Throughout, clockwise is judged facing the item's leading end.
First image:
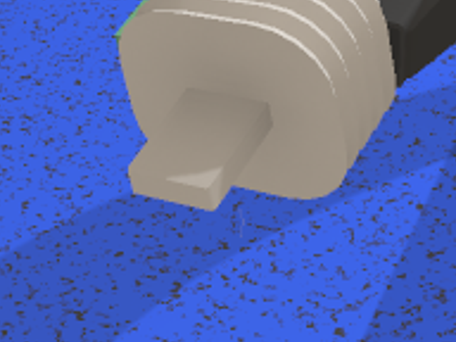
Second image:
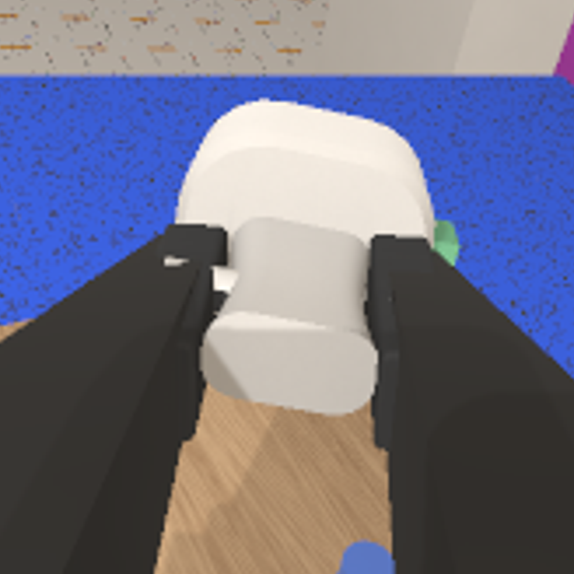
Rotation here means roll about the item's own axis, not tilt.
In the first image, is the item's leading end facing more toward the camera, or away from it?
Toward
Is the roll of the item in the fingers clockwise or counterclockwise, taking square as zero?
Counterclockwise
